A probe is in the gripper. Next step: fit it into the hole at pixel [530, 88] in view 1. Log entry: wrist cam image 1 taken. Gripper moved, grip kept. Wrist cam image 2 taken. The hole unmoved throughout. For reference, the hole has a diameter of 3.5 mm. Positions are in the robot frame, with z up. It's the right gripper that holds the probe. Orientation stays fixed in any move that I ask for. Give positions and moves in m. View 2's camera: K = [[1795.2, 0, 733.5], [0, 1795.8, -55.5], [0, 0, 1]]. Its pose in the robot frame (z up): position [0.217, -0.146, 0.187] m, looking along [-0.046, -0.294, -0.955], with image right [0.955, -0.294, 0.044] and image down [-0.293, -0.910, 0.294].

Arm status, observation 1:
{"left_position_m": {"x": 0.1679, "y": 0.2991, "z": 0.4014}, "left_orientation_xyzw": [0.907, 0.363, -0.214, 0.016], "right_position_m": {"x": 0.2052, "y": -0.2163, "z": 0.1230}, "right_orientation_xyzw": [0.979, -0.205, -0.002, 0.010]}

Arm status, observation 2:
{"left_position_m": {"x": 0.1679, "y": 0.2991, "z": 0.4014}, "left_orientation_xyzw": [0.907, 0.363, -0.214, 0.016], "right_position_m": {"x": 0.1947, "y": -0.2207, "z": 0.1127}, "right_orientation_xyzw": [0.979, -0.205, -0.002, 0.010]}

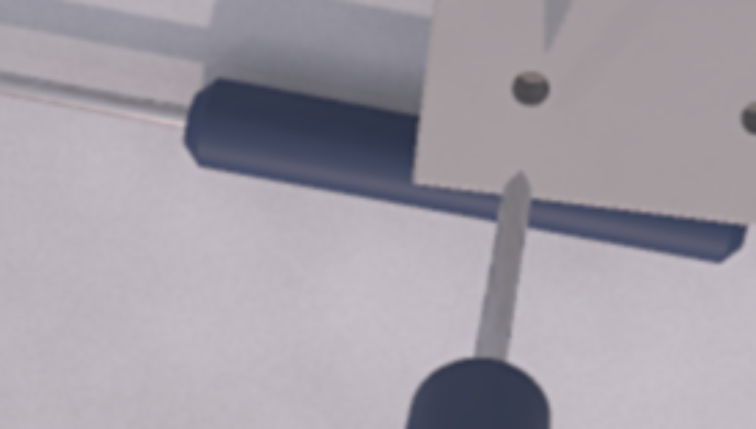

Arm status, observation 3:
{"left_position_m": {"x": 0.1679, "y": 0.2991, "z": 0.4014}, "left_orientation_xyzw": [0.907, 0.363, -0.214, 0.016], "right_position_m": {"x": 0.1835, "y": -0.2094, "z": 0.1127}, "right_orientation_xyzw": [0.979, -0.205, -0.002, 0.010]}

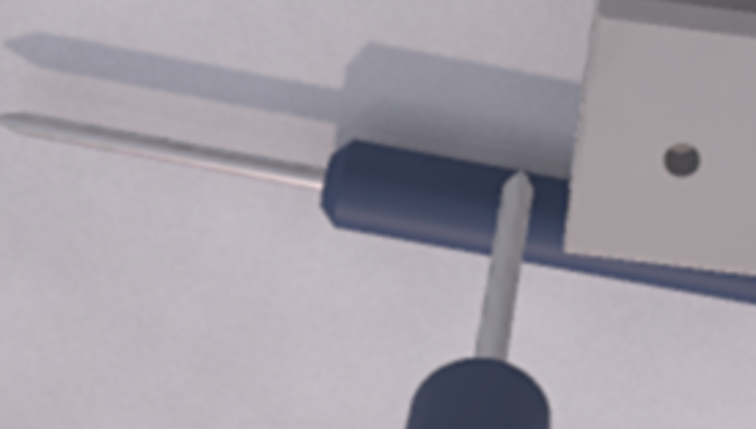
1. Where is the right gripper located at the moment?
{"x": 0.1835, "y": -0.2094, "z": 0.1127}
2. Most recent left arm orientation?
[0.907, 0.363, -0.214, 0.016]
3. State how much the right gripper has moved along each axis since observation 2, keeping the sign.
{"x": -0.0112, "y": 0.0113, "z": 0.0000}
